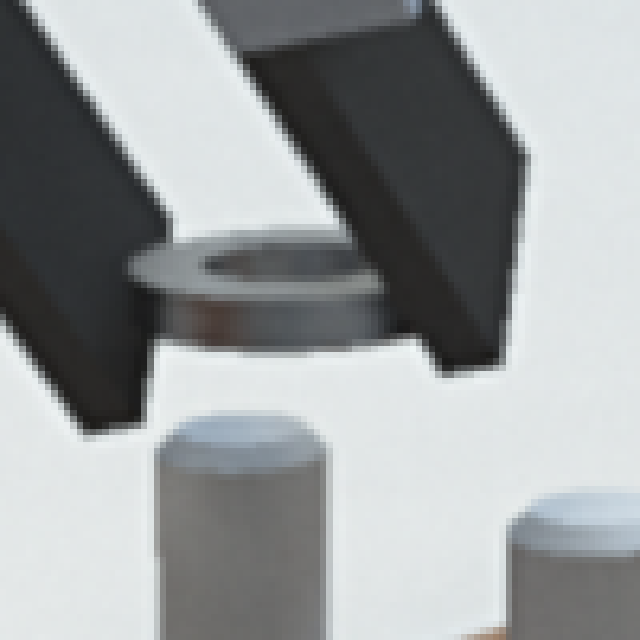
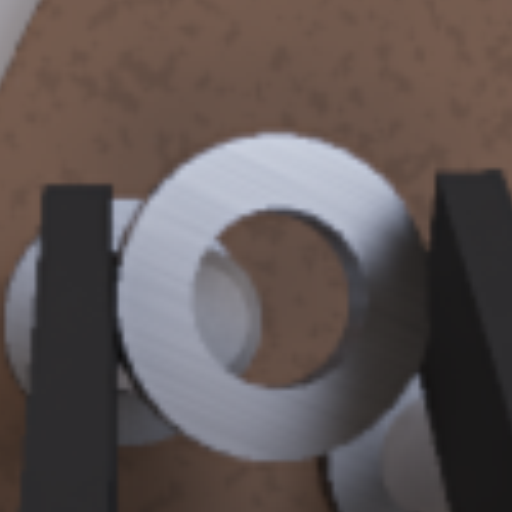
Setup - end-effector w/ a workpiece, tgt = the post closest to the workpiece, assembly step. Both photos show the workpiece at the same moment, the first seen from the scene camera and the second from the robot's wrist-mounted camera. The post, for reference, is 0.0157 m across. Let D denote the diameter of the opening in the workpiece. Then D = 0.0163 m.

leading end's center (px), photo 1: (295, 317)
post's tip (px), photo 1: (240, 427)
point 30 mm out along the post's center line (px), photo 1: (234, 90)
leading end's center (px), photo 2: (265, 300)
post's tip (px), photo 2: (190, 321)
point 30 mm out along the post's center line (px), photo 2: (283, 318)
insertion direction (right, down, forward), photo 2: [-0.20, 0.28, 0.94]
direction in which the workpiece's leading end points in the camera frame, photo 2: [-0.20, 0.30, 0.93]
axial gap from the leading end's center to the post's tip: 10 mm
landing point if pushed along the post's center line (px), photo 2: (236, 302)
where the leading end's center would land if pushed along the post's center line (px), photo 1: (296, 425)
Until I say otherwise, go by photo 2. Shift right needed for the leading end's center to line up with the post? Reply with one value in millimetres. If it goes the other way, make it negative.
-5
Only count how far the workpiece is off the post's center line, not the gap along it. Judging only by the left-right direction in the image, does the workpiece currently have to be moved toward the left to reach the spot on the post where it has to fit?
Yes
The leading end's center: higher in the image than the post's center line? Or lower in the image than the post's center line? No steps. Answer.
higher
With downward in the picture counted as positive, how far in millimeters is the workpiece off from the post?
-2 mm
